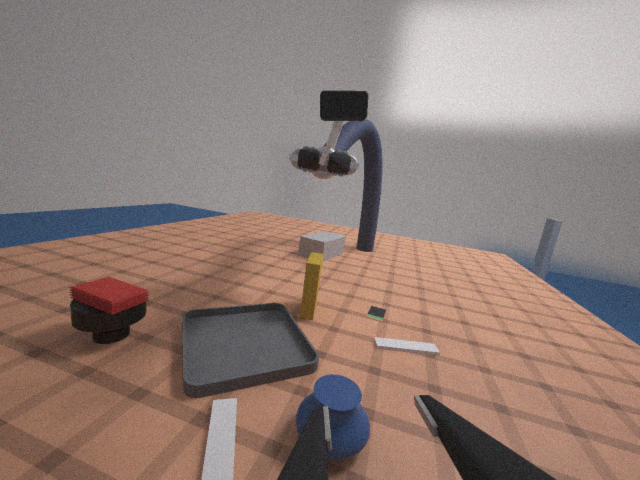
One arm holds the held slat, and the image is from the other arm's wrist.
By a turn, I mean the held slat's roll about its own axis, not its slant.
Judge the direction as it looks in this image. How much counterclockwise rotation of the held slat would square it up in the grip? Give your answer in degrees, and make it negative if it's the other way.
16.9

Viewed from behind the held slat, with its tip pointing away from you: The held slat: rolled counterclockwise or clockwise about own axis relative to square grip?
counterclockwise

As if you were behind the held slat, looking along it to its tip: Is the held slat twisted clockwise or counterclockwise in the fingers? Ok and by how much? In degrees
16.9° counterclockwise

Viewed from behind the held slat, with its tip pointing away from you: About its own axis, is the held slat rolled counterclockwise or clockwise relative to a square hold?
counterclockwise
